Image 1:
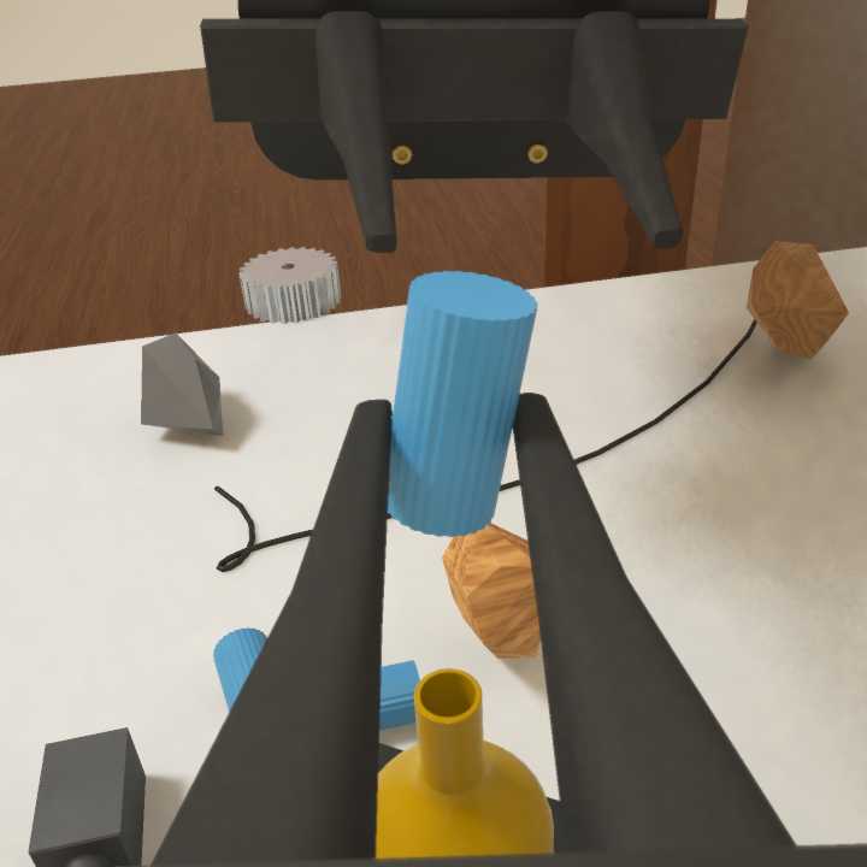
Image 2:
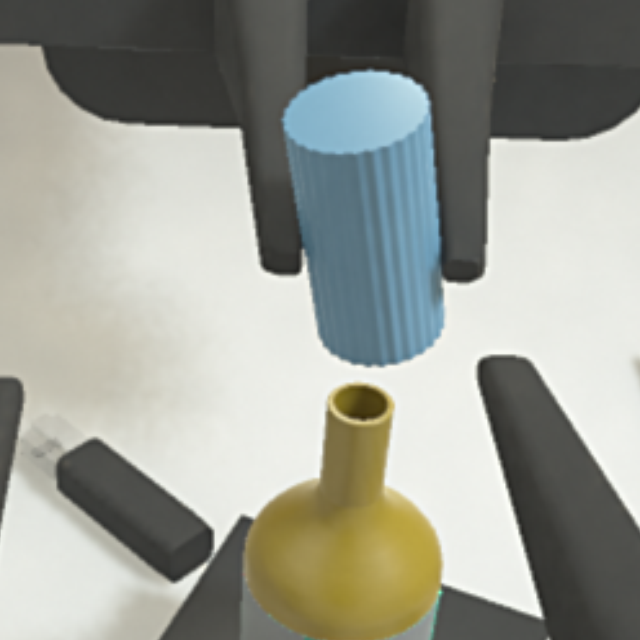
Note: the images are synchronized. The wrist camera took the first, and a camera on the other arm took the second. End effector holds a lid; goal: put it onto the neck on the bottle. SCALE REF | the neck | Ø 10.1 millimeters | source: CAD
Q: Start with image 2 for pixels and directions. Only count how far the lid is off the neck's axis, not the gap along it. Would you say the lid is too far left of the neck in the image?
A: No

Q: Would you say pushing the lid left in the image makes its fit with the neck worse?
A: No

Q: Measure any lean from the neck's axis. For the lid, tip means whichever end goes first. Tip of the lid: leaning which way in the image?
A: Right

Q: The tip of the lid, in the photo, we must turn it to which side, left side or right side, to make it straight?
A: left

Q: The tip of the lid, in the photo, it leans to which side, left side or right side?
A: right

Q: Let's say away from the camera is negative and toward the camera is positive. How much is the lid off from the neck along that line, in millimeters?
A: +13.5 mm

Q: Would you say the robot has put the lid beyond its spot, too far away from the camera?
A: No

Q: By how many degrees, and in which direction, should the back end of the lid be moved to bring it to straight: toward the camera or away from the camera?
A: 6°, away from the camera

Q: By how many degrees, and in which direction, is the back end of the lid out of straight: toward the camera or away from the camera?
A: 6°, toward the camera

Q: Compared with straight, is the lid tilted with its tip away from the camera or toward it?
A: It's tilted with its tip away from the camera.
